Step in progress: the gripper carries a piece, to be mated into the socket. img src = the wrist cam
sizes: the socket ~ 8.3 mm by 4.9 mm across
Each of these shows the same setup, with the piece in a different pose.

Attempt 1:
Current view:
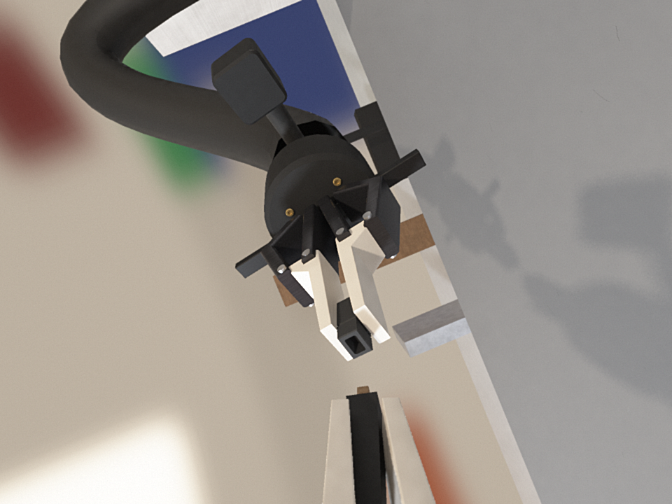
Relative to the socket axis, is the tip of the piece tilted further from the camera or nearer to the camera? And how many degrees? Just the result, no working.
Nearer, 0.7°

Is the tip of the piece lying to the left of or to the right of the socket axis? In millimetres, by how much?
Right, 2 mm

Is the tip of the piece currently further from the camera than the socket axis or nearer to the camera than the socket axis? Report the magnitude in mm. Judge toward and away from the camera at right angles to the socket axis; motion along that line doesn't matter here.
Further, 3 mm

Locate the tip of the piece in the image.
(364, 393)

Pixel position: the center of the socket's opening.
(355, 345)

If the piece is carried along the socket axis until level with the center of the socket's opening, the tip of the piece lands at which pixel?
(360, 350)

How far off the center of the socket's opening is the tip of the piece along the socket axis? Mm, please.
21 mm

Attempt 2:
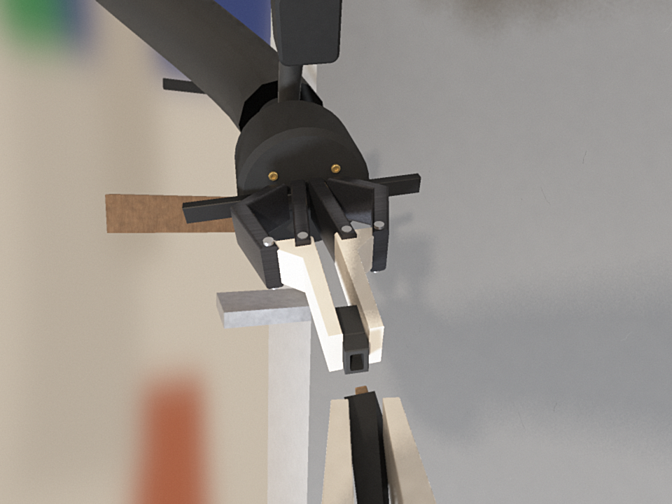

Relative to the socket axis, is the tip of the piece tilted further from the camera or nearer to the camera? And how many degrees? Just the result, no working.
Further, 6.3°

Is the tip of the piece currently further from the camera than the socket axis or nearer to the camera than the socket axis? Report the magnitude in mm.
Further, 3 mm

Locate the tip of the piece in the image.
(363, 393)

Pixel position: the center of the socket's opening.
(357, 362)

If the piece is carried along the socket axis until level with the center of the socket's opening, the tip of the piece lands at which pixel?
(357, 368)

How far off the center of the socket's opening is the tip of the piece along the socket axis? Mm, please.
11 mm

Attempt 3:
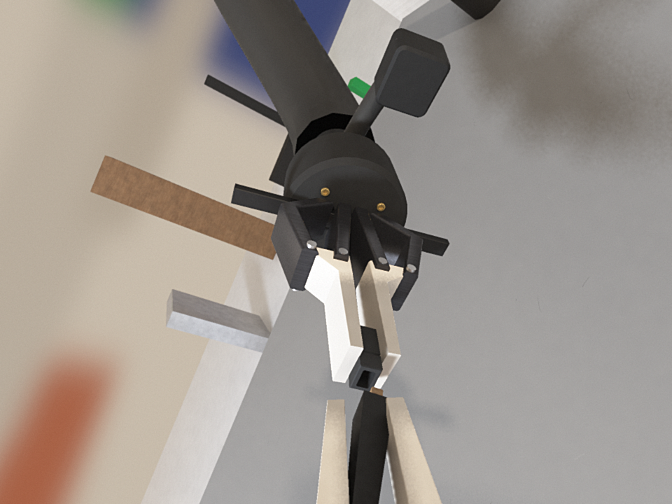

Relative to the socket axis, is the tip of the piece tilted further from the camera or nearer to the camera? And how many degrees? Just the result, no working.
Further, 3.2°

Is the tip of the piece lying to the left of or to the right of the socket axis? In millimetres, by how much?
Right, 2 mm

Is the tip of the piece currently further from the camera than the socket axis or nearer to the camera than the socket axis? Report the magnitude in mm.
Nearer, 5 mm

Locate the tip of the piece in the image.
(374, 395)

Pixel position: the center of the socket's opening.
(365, 379)

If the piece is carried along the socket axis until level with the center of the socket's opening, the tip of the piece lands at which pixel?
(371, 369)

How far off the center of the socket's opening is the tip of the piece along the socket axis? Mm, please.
12 mm

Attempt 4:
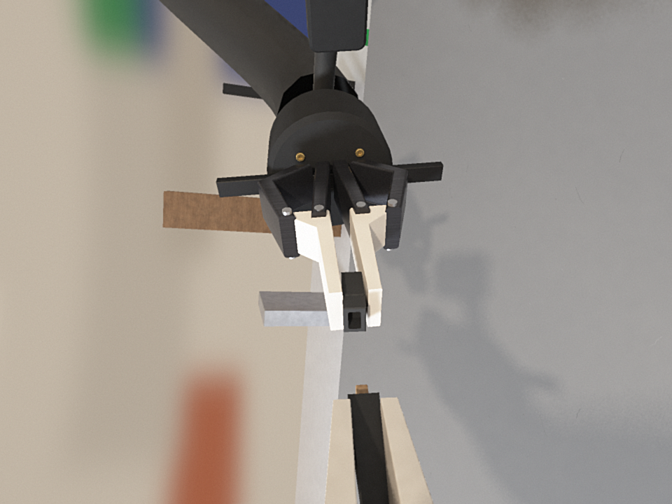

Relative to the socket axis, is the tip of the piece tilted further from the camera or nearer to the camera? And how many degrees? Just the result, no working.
Nearer, 0.3°

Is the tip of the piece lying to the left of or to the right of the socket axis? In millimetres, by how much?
0 mm

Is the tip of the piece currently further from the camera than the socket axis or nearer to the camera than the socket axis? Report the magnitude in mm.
Further, 8 mm

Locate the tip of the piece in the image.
(361, 391)

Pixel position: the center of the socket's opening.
(354, 320)

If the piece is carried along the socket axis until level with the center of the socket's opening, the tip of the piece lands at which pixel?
(356, 336)

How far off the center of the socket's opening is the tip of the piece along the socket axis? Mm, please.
25 mm

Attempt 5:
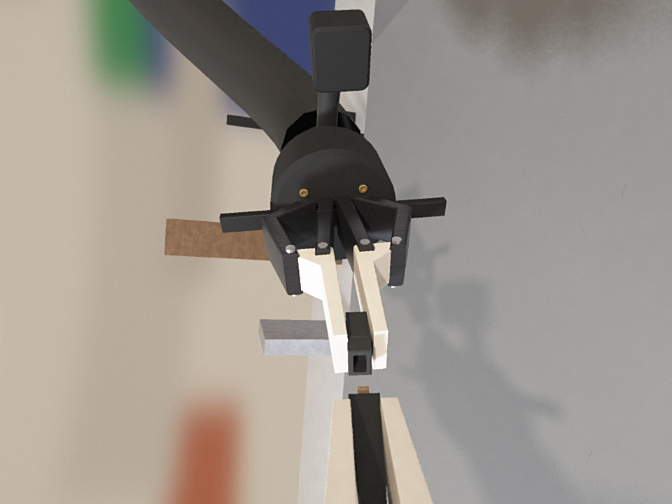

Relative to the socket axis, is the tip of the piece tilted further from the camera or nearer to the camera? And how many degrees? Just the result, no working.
0.0°

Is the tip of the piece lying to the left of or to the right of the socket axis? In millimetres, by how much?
0 mm

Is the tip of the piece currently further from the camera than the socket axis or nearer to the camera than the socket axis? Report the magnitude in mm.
0 mm

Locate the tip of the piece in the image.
(362, 393)

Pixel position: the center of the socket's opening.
(359, 363)

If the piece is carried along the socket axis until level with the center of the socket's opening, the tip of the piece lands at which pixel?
(359, 363)

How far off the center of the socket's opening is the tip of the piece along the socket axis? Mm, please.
14 mm

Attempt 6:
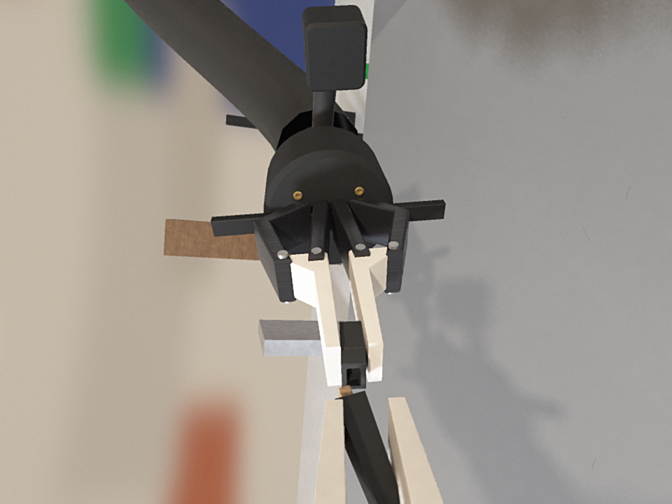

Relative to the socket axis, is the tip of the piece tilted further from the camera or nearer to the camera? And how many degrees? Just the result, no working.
Nearer, 5.0°

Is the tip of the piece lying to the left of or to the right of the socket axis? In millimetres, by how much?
Left, 4 mm

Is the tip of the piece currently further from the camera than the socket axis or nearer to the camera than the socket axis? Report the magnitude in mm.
0 mm

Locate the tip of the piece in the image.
(344, 393)

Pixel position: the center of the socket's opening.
(353, 377)

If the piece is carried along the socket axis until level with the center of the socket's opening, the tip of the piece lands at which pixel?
(343, 378)

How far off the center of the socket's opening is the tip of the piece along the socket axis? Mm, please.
6 mm

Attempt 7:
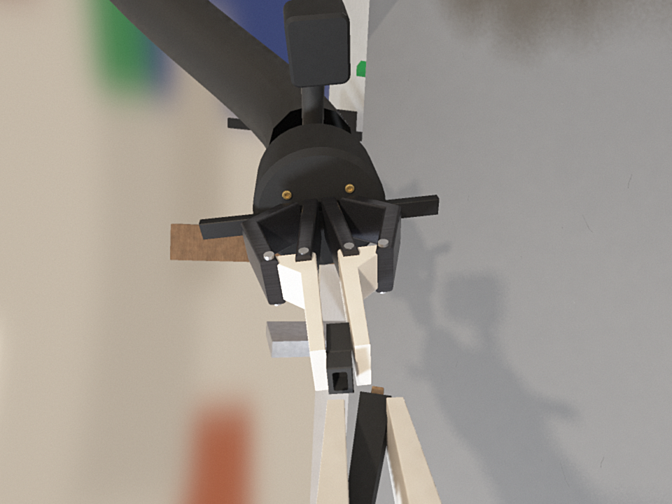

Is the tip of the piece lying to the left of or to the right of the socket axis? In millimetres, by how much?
Right, 12 mm

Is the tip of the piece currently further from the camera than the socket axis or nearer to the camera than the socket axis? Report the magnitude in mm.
Further, 5 mm

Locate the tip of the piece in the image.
(377, 394)

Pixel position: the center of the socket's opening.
(340, 381)

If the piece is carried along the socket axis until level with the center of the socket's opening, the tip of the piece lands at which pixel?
(377, 390)

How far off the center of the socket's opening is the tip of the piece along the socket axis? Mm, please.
2 mm
